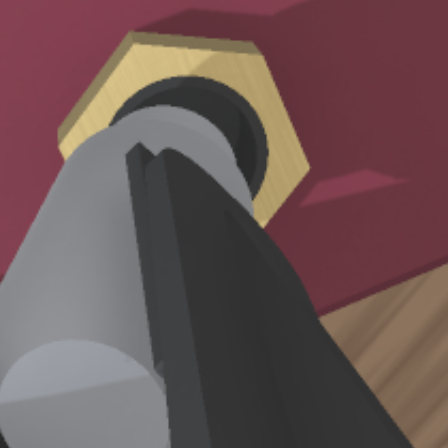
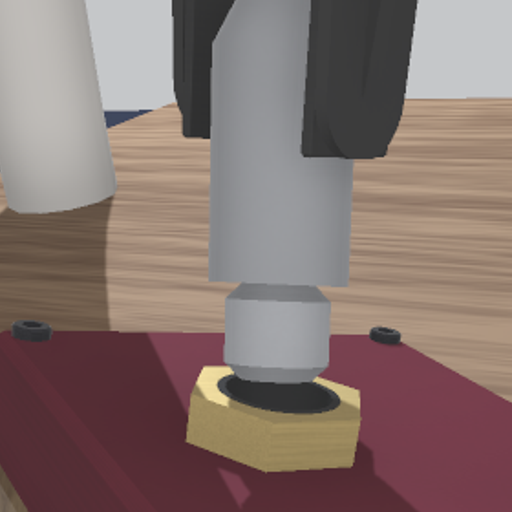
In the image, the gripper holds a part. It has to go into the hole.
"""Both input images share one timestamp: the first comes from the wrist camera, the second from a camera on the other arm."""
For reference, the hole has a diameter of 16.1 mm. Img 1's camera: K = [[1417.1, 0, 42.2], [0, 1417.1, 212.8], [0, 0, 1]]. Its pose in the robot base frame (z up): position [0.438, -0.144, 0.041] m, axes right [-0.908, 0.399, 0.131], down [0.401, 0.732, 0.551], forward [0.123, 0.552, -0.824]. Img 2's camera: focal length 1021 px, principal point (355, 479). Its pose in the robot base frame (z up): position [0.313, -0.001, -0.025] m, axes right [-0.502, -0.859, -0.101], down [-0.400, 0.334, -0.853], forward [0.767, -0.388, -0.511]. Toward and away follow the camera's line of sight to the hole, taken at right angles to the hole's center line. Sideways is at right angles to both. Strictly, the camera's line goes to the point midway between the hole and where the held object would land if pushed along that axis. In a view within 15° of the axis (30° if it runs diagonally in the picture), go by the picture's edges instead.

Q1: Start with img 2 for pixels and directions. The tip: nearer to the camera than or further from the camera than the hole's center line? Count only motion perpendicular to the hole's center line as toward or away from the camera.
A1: Further
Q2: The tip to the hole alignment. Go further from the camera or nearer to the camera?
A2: Nearer
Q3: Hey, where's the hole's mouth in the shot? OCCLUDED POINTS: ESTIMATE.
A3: (279, 392)
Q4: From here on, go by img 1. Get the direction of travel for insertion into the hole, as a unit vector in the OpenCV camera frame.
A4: [-0.01, -0.30, 0.95]
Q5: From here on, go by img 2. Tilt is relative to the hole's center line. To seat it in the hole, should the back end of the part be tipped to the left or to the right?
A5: right
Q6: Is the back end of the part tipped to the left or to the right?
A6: left
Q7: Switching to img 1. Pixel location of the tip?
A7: (168, 166)
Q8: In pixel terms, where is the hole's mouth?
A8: (184, 157)
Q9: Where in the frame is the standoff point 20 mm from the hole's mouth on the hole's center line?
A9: (205, 212)
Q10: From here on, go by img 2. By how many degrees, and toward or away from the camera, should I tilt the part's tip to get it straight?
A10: 11.6 degrees, away from the camera.
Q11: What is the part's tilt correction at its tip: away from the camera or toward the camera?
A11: The tip needs 11.6° away from the camera.
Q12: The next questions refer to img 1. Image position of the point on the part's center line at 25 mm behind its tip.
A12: (135, 261)
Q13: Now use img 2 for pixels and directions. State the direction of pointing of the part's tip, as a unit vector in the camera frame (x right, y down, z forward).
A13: [-0.04, 0.98, 0.19]
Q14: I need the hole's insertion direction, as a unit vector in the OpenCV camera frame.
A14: [-0.16, 0.91, 0.37]
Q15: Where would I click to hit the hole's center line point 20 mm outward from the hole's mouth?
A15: (298, 258)
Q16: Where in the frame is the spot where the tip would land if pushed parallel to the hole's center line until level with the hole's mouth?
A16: (274, 387)
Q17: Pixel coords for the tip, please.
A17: (276, 379)
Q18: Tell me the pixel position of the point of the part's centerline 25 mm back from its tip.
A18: (281, 207)
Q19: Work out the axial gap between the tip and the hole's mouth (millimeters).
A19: 1 mm
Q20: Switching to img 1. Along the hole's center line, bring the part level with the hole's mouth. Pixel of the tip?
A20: (167, 162)
